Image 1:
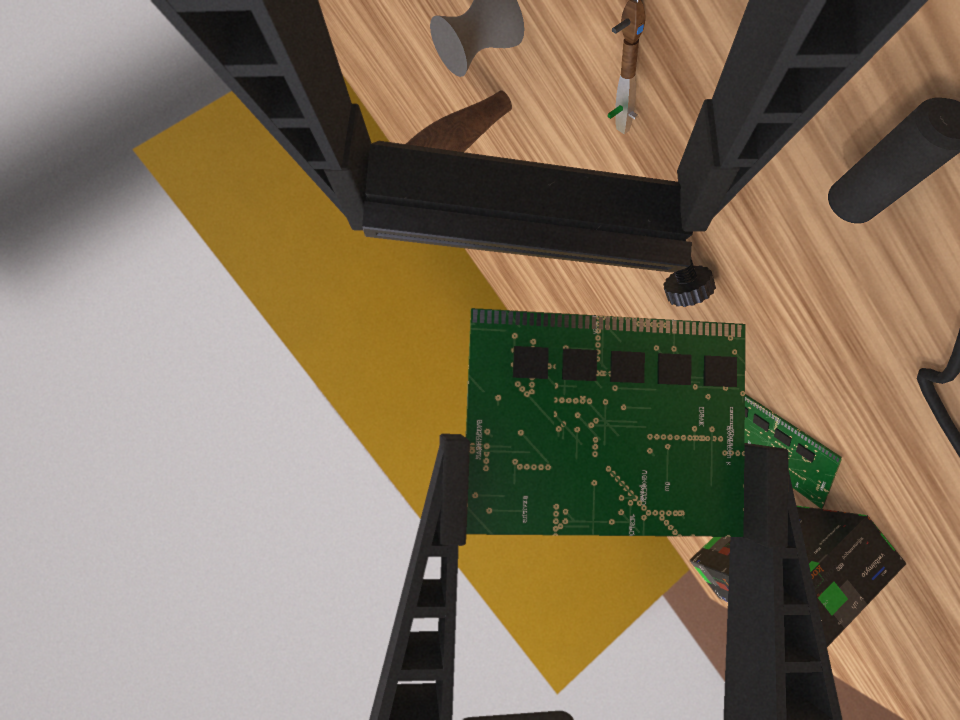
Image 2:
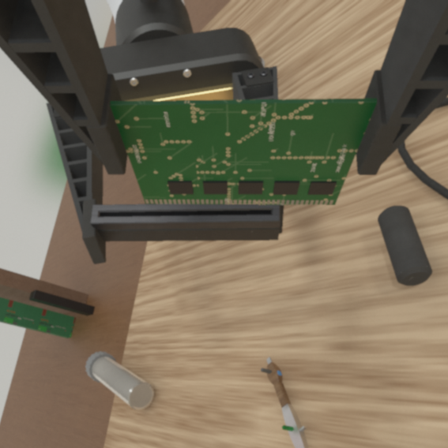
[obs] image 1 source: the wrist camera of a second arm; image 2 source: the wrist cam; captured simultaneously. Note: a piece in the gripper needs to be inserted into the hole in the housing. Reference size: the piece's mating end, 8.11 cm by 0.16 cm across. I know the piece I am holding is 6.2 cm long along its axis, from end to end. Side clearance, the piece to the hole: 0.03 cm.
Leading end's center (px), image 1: [611, 316]
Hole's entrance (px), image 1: [527, 252]
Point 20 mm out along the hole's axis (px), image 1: [521, 324]
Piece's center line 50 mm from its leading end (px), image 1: [607, 493]
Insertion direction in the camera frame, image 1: [0.09, -1.00, 0.03]
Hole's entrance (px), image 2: [183, 212]
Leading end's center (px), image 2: [238, 202]
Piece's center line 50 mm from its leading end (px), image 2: [240, 126]
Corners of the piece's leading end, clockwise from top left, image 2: [149, 200], [330, 201], [330, 205], [149, 204]
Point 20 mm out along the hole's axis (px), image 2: [176, 191]
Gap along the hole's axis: 0.0149 m
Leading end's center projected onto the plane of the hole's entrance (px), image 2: [240, 218]
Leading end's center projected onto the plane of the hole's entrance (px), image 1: [615, 264]
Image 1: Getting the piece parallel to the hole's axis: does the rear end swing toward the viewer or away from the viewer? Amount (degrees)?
Away, 1°
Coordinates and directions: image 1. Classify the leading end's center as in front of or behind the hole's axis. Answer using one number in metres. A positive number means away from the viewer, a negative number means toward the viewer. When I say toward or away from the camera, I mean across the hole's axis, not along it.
0.0101
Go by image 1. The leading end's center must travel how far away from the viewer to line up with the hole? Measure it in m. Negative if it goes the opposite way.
-0.0101
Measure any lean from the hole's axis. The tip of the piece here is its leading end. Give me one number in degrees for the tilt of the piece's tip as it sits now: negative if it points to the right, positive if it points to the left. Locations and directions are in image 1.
+3°
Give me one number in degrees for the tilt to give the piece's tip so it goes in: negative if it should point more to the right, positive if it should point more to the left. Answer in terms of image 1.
-3°
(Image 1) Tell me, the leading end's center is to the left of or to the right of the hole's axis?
Right
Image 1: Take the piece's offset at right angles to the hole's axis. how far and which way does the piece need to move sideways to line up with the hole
24.7 mm left
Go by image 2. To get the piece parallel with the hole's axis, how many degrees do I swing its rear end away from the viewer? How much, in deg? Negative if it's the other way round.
-1
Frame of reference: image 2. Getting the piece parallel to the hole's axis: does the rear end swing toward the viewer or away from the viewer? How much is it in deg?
Toward, 1°
